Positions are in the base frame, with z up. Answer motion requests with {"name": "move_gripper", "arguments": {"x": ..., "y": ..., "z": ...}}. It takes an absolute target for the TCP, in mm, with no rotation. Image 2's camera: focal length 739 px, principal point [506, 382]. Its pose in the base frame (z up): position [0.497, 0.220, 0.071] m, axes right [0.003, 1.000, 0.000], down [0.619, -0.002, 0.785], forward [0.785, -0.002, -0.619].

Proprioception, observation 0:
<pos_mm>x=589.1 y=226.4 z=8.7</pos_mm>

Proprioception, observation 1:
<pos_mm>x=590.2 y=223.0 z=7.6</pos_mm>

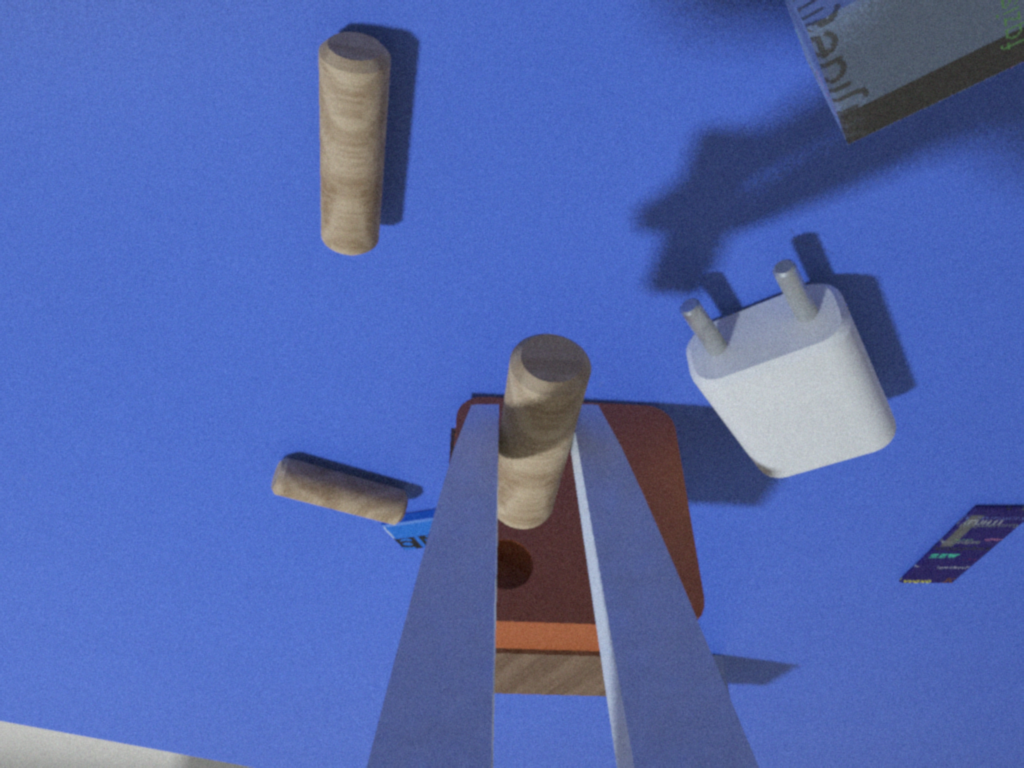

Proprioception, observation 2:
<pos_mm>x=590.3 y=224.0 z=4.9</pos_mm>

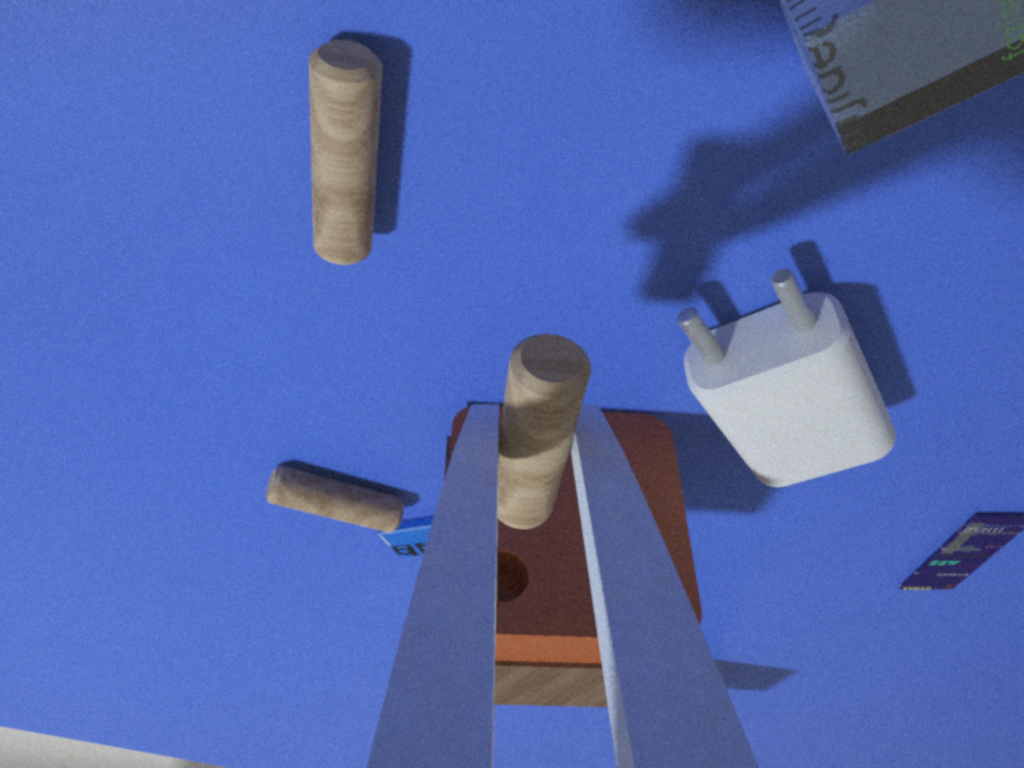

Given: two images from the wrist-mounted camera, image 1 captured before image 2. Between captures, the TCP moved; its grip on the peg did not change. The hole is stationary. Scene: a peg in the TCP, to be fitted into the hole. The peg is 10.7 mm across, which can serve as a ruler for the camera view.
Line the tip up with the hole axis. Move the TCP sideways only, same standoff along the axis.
{"name": "move_gripper", "arguments": {"x": 590.3, "y": 223.9, "z": 1.4}}
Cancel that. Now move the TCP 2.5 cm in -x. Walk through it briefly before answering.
Now at x=590.3 y=224.0 z=4.9
Move by x=-25.0 y=0.0 z=0.0
x: 590.3 - 25.0 = 565.3
y: 224.0 + 0.0 = 224.0
z: 4.9 + 0.0 = 4.9
Final answer: {"name": "move_gripper", "arguments": {"x": 565.3, "y": 224.0, "z": 4.9}}
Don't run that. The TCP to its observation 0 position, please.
{"name": "move_gripper", "arguments": {"x": 589.1, "y": 226.4, "z": 8.7}}
